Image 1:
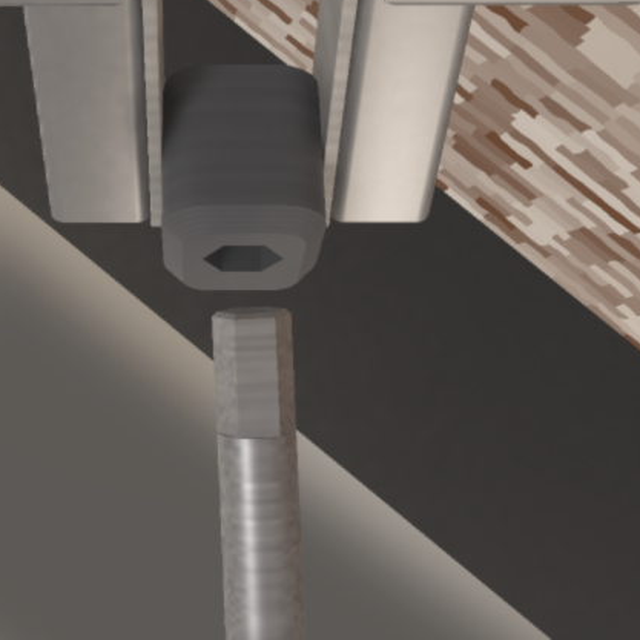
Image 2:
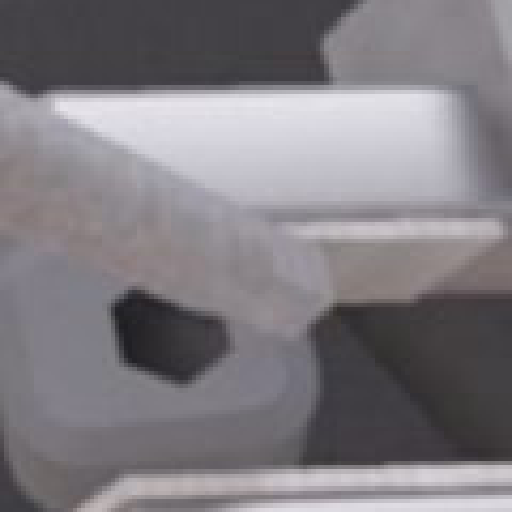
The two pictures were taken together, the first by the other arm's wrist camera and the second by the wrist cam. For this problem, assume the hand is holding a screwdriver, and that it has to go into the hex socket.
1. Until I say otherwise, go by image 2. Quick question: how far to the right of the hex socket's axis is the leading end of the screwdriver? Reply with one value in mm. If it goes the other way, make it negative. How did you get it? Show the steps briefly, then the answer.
Tip at x=280, y=286, hex socket at x=170, y=327
Gap along the axis ≈ 6.9 mm
Pushed straight in, it lands at x=273, y=320
Its miss has a component of 100.5 px to the right
Scale that way ≈ 18.05 px/mm
Offset = 100.5 / 18.05 = 5.6 mm
Answer: 5.6

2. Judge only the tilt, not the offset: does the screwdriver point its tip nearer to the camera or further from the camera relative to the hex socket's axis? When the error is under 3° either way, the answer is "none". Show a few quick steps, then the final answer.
Tip at x=280, y=286
30 mm back along its center line: x=59, y=185
If it were straight, that would be at x=318, y=108
The difference has a component of 102.2 px nearer to the camera
At about 18.62 px/mm, that's 102.2 / 18.62 = 5.5 mm
Its back end leans asin(5.5 / 30) = 11° that way, so its tip points further from the camera
Answer: Further
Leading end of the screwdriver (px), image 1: x=251, y=310
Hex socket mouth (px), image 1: x=242, y=258
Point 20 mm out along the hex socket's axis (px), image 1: x=248, y=482
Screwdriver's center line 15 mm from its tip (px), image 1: x=259, y=490
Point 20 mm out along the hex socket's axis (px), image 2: x=181, y=224
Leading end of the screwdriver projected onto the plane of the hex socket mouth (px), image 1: x=249, y=234
